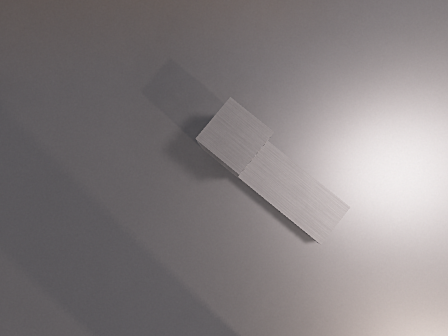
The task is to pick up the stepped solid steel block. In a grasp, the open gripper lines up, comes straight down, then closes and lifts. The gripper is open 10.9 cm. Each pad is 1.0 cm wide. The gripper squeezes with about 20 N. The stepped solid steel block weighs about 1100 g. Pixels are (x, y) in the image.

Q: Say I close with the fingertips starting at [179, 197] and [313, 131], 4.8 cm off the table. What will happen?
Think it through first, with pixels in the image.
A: Way in: clear.
The fingers overlap it by 0.4 cm from their tips.
They meet a corner or a slope.
That's too steep for friction to hold.
Answer: It slips out as the fingers close.
